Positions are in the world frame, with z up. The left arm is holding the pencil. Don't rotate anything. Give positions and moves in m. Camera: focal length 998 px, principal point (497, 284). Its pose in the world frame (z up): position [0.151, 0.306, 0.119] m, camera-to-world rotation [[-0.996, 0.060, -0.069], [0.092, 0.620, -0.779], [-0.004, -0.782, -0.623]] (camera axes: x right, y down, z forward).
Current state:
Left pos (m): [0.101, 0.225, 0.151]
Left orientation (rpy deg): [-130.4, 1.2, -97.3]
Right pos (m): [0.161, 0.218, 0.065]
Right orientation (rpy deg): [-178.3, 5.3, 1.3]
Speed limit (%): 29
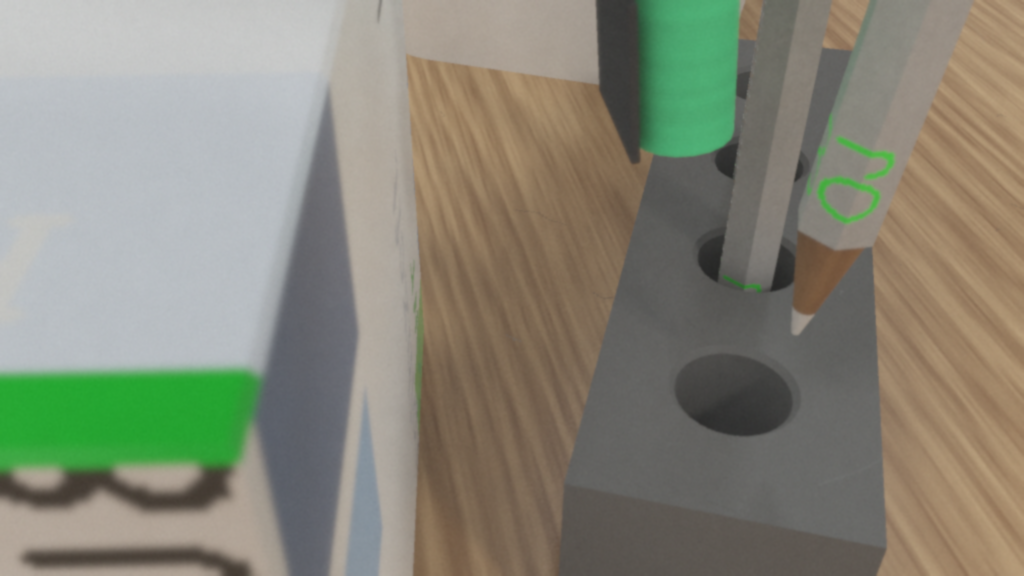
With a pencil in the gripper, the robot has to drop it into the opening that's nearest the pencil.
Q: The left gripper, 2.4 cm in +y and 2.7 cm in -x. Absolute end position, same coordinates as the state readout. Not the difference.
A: [0.074, 0.249, 0.151]
